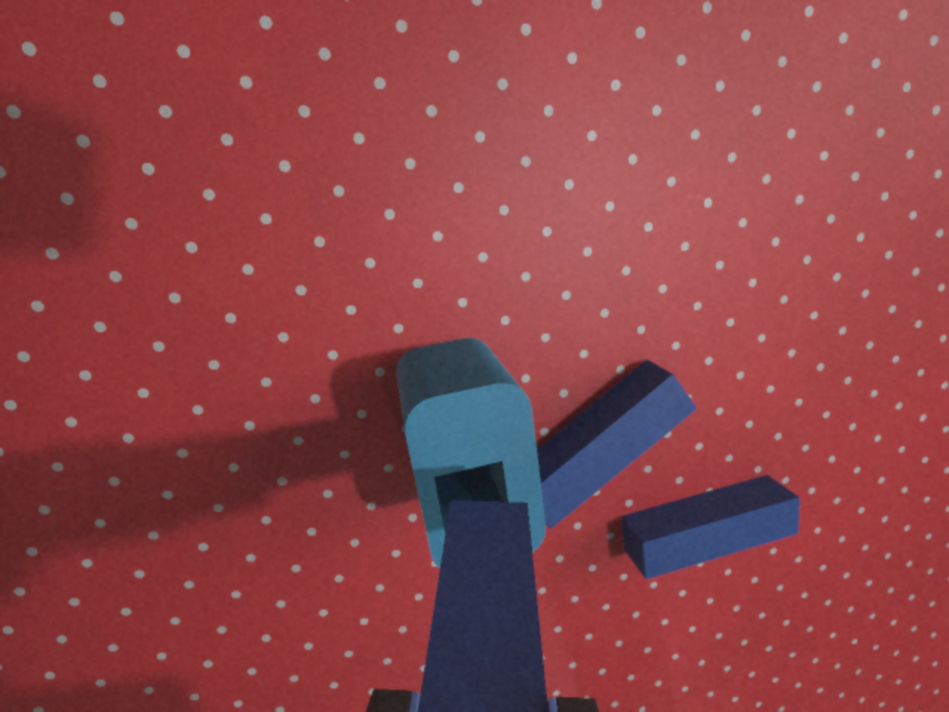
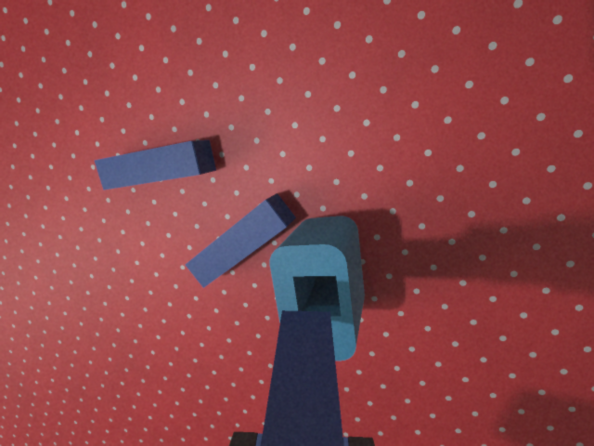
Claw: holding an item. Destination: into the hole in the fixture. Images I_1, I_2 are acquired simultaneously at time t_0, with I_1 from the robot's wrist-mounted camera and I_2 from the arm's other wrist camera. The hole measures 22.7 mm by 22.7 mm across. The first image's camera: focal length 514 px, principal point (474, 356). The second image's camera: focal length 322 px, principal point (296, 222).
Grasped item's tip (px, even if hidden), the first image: (488, 533)
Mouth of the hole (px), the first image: (473, 498)
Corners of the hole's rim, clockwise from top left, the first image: (433, 476), (502, 460), (511, 519), (445, 535)
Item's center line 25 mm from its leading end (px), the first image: (486, 599)
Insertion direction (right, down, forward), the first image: [-0.19, -0.29, 0.94]
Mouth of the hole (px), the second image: (316, 296)
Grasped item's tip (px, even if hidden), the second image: (305, 331)
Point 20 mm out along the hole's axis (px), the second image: (307, 317)
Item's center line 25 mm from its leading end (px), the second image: (304, 371)
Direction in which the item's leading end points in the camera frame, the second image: [0.04, -0.29, 0.96]
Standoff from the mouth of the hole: 24 mm
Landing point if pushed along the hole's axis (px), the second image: (317, 303)
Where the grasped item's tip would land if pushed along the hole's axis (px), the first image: (472, 487)

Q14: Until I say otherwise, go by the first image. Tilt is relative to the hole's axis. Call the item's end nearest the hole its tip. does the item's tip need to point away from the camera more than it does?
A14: no

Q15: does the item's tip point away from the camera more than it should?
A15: yes

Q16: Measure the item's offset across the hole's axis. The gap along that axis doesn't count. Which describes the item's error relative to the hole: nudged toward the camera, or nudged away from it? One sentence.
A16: It's nudged toward the camera.

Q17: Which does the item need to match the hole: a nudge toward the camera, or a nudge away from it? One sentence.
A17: It needs a nudge away from the camera.

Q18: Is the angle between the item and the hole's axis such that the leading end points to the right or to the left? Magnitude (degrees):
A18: 13° right

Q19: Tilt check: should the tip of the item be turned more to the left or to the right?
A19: left

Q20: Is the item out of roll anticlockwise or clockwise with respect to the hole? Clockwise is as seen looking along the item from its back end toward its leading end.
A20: Clockwise
